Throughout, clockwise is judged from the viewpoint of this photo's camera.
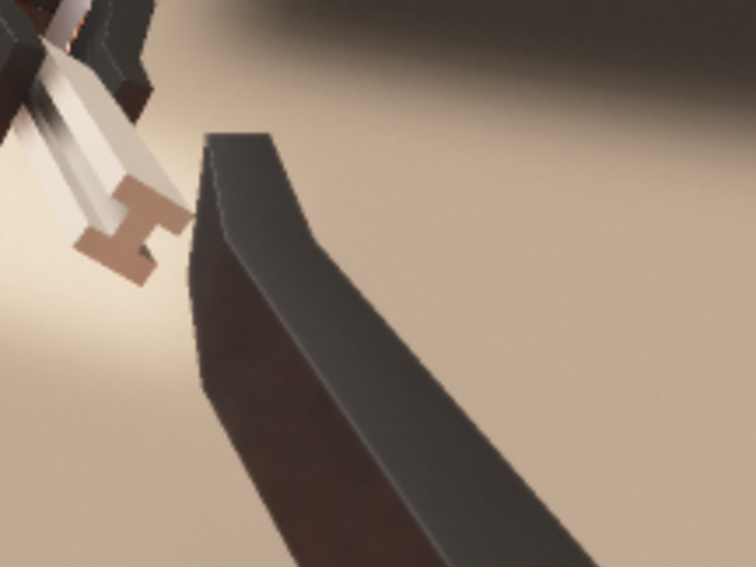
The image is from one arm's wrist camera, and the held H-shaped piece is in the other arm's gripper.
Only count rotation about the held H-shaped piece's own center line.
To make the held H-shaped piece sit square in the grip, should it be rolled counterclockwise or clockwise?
counterclockwise
